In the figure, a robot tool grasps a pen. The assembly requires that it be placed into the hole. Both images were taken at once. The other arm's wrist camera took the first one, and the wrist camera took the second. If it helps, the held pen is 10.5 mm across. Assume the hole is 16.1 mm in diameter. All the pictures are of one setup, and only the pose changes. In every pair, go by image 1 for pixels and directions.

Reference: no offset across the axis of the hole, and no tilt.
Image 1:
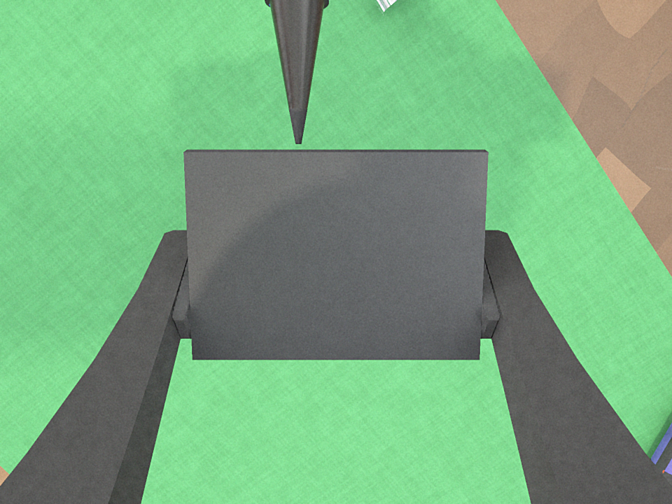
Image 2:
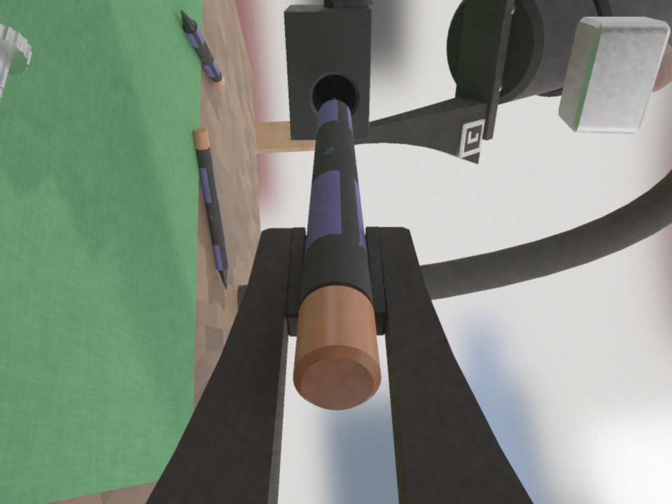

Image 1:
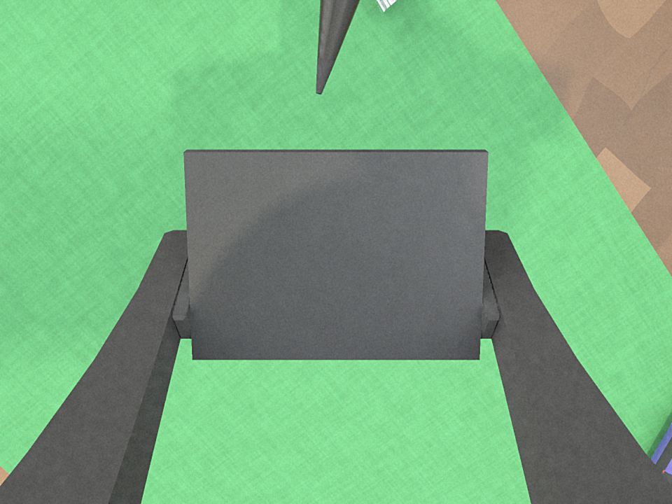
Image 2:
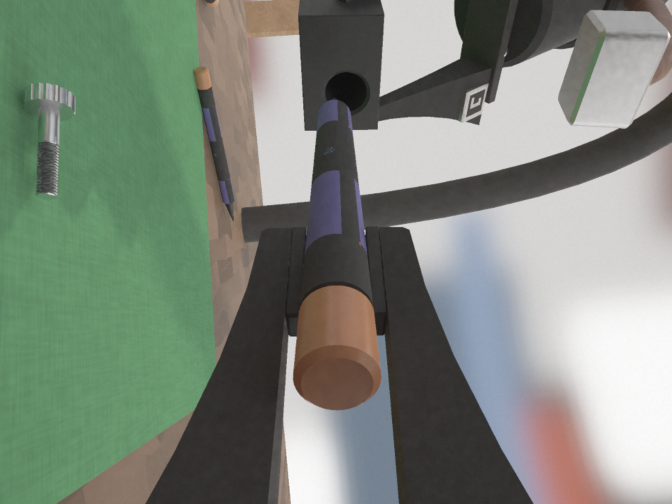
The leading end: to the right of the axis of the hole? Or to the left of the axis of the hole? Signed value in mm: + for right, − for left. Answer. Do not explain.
3.6
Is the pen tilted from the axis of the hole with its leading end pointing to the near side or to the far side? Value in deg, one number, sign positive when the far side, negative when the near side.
0
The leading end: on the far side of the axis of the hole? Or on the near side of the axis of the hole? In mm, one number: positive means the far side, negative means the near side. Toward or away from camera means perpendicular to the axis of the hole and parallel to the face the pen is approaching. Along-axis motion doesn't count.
4.5
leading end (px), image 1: [318, 93]
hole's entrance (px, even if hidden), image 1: [298, 154]

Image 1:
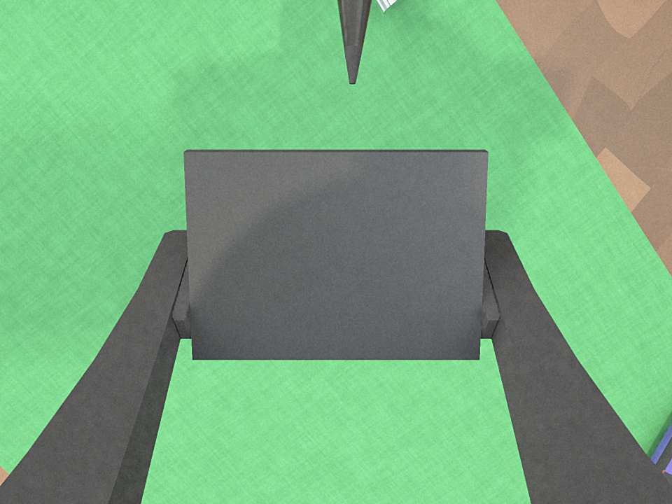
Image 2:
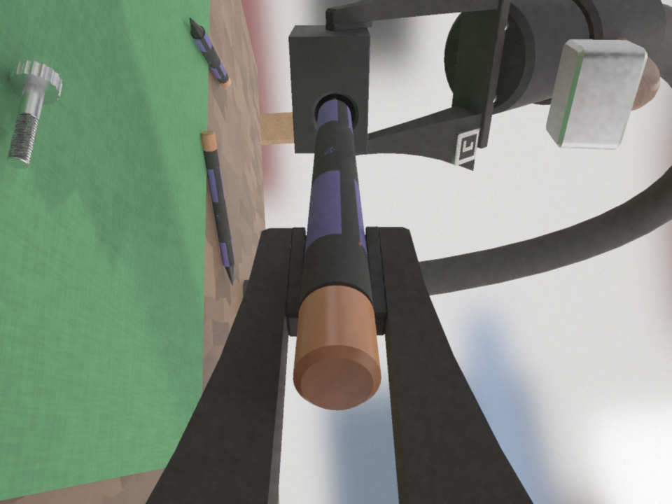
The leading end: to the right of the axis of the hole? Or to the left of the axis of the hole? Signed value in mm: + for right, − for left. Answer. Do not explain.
9.1
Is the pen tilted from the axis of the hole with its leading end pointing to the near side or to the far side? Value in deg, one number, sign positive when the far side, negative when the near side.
1
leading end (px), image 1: [352, 83]
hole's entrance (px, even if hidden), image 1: [298, 154]

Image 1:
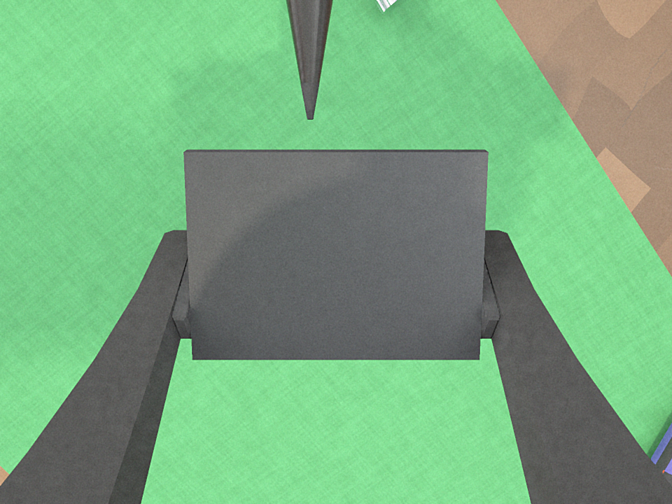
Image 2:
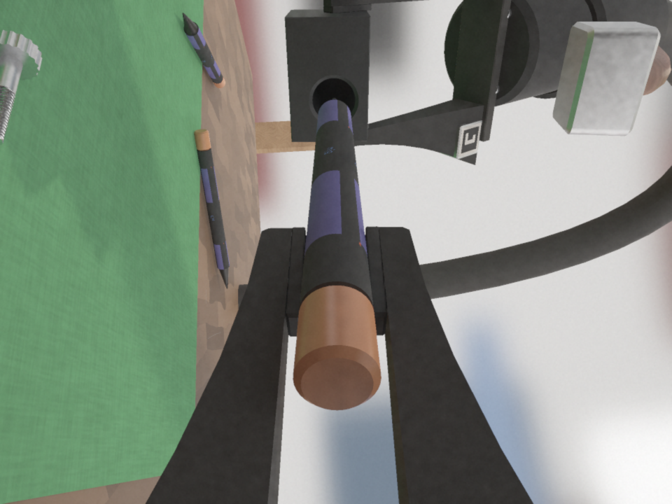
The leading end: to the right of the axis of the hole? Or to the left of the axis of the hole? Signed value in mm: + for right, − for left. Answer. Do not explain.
2.0
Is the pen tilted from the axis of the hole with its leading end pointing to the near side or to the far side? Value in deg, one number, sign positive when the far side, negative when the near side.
0
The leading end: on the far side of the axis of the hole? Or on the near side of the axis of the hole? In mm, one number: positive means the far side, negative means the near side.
-0.3
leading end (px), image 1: [310, 119]
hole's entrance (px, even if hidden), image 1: [298, 154]

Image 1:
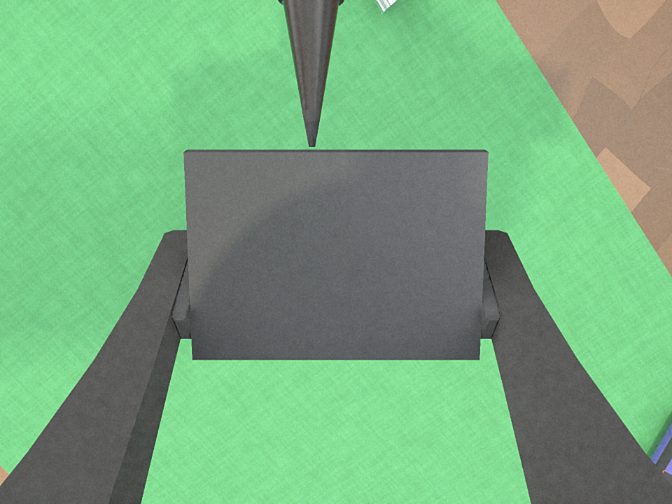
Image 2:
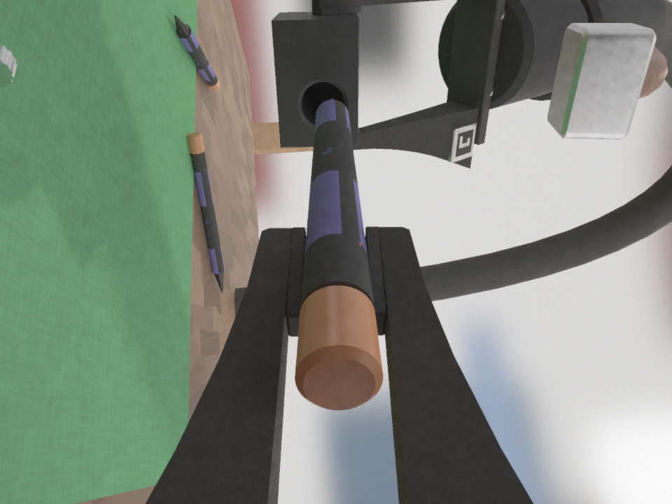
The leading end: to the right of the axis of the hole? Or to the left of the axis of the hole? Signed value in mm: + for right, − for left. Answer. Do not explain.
2.2
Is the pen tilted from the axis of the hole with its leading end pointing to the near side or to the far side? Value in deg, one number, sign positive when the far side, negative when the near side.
0
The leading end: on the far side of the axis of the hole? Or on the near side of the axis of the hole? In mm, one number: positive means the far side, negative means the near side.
-3.4
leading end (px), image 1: [312, 146]
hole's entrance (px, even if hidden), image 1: [298, 154]

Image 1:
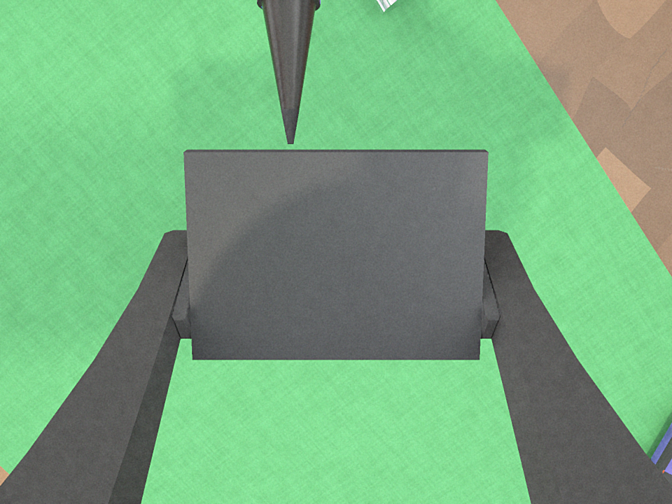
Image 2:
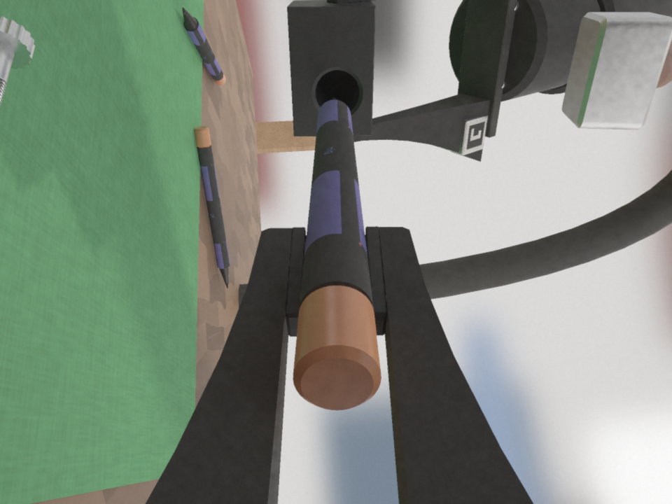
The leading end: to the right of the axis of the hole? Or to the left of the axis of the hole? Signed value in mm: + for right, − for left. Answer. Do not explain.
-1.3
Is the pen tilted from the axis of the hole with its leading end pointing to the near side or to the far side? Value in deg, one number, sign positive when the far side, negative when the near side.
0
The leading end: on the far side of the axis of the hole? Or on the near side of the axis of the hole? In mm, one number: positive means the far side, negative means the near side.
1.3
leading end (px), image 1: [290, 144]
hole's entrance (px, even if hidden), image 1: [298, 154]
